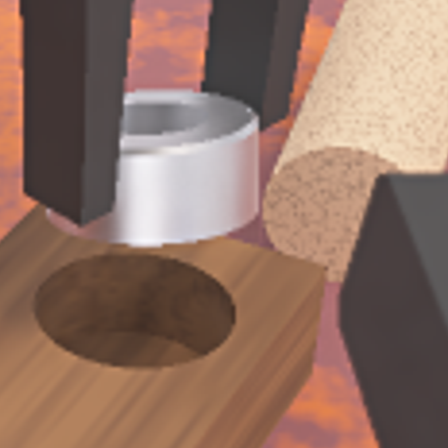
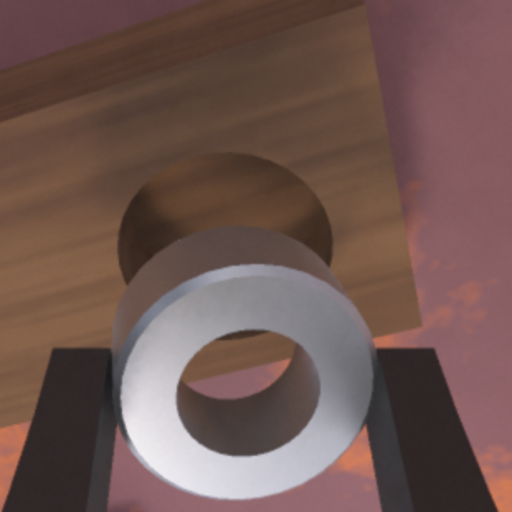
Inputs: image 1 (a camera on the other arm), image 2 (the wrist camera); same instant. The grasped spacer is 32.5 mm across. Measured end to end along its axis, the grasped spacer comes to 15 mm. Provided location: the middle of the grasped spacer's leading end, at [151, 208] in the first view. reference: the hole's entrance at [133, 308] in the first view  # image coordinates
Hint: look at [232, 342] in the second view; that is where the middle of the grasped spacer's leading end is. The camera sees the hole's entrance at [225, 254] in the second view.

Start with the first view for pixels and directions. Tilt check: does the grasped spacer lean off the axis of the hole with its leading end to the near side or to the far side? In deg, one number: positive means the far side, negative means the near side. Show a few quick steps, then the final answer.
If it were straight, the grasped spacer would be seen about 58° from end-on
It's seen about 70° from end-on
Its rear end leans 70 - 58 = 12° to the far side, so its leading end points to the near side
Answer: -12
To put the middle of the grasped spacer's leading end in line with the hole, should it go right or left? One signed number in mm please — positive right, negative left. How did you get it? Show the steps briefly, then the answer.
Leading end at [151, 208], hole at [133, 308]
Gap along the axis ≈ 19.8 mm
Pushed straight in, it lands at [144, 310]
Its miss has a component of 10.6 px right
Scale that way ≈ 6.24 px/mm
Offset = 10.6 / 6.24 = 1.7 mm
Answer: -1.7
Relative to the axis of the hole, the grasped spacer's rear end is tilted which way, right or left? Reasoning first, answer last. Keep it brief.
Leading end at [151, 208]
10 mm back along its center line: [150, 147]
If it were straight, that would be at [155, 153]
The difference has a component of 5.3 px left
At about 6.62 px/mm, that's 5.3 / 6.62 = 0.8 mm
Its rear end leans asin(0.8 / 10) = 5° that way, so its leading end points right
Answer: left
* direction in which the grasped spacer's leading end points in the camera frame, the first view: [0.10, 0.92, 0.38]
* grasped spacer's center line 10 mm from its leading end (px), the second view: [242, 377]
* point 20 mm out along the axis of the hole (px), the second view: [226, 334]
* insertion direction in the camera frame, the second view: [0.00, -0.68, 0.74]
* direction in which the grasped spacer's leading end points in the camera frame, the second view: [-0.12, -0.51, 0.85]
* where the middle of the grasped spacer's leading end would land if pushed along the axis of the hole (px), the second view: [230, 263]
